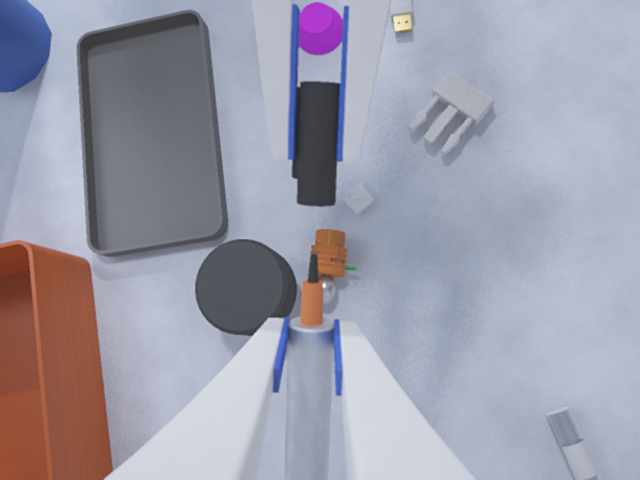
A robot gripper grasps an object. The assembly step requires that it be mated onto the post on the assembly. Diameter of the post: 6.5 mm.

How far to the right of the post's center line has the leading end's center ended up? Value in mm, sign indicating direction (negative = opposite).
0.0
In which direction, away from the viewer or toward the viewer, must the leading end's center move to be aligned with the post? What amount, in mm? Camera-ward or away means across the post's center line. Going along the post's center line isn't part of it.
0.0 mm
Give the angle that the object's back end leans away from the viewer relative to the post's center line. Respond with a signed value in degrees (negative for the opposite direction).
0
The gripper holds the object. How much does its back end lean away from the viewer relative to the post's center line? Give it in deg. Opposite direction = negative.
0
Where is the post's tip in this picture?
(314,254)
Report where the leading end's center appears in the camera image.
(316,204)
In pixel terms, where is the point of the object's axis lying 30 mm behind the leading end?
(320,91)
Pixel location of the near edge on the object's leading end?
(315,206)
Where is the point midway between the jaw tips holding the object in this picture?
(315,160)
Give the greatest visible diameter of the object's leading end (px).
39 px
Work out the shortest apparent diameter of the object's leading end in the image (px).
5 px
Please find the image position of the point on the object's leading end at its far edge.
(316,201)
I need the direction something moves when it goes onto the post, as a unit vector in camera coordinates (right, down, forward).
[-0.04, 0.98, 0.19]
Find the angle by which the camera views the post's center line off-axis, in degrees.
77 deg
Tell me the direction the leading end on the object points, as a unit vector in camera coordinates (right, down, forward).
[-0.04, 0.98, 0.19]
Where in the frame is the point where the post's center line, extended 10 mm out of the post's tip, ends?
(315,219)
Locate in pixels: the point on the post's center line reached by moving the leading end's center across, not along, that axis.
(315,204)
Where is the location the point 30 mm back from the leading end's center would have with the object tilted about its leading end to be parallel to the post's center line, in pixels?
(320,91)
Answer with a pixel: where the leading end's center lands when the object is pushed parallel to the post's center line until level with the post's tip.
(314,254)
